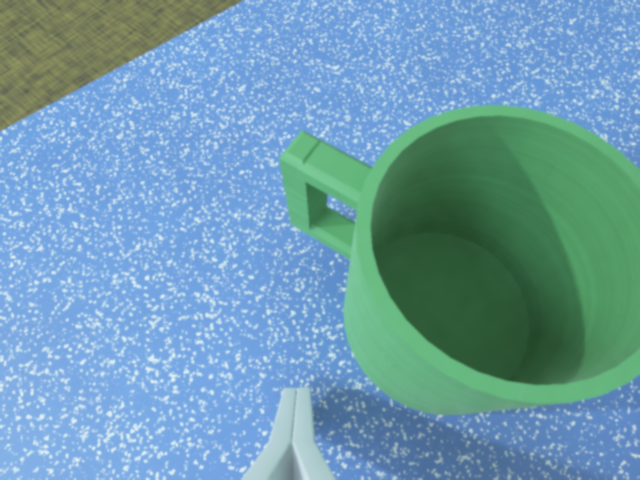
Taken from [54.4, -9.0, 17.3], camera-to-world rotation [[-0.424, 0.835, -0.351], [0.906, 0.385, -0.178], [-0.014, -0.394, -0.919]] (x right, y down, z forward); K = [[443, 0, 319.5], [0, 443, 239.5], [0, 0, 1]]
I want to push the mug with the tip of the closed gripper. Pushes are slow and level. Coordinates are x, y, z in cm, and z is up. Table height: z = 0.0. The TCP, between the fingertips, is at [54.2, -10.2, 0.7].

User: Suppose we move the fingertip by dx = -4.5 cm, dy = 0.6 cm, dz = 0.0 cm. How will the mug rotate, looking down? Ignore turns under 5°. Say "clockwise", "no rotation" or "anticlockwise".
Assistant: clockwise

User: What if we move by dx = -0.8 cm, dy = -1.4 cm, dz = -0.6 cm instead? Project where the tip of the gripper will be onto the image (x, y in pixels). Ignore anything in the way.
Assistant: [273, 370]
